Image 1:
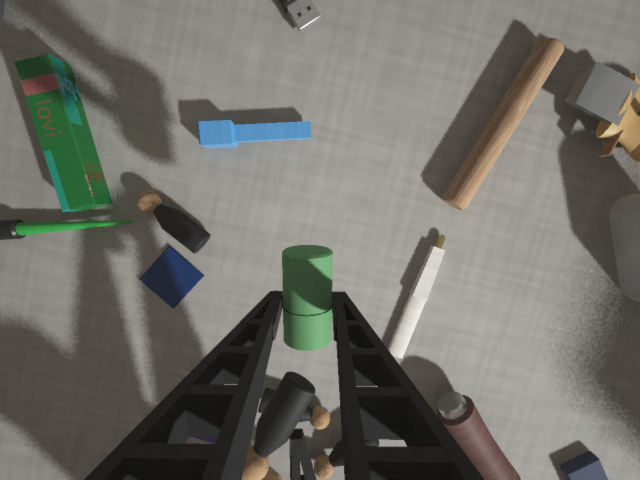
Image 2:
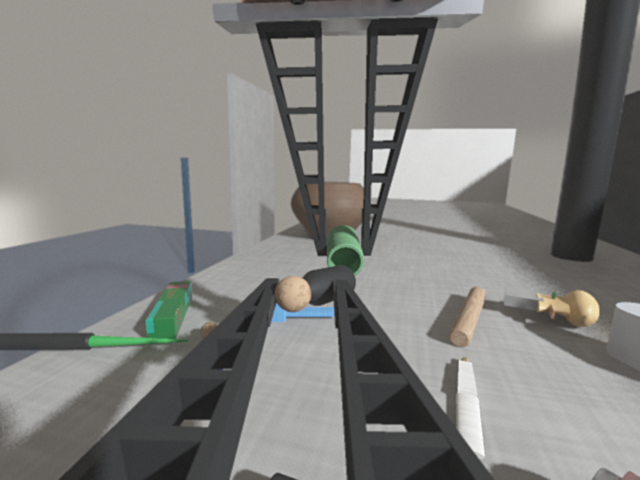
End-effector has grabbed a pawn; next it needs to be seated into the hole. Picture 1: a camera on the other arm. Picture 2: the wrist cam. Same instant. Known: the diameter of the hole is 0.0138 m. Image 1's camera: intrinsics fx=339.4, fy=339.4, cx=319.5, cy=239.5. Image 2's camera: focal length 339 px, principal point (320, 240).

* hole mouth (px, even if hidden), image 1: (307, 339)
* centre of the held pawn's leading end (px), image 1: (301, 381)
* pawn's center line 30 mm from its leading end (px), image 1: (258, 455)
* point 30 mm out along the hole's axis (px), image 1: (307, 413)
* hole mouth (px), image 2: (345, 261)
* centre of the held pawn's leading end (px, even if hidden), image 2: (342, 280)
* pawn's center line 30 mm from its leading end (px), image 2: (298, 292)
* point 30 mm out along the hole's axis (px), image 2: (350, 292)
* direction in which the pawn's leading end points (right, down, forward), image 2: [0.52, -0.02, 0.85]
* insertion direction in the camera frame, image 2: [0.02, -0.31, 0.95]
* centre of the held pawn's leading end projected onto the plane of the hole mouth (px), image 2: (340, 264)
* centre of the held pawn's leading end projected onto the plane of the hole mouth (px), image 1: (301, 337)

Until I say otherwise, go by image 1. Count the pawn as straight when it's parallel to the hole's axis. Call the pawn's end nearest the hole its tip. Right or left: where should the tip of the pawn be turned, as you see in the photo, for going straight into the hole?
left

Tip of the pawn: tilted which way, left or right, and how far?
31.0° to the right

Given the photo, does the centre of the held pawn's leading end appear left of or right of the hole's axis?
left

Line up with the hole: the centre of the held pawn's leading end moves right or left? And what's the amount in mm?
right, 2.2 mm

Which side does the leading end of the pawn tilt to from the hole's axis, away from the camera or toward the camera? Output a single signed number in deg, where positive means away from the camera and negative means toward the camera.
15.2

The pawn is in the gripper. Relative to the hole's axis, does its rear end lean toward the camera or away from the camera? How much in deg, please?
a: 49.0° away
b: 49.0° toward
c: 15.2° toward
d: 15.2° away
c

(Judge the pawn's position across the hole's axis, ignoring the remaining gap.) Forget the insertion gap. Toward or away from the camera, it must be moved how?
Toward the camera

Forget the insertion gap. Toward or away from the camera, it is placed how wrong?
Too far away from the camera

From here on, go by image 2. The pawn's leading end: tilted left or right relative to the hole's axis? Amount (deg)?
right, 28.0°

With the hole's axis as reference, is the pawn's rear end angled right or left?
left
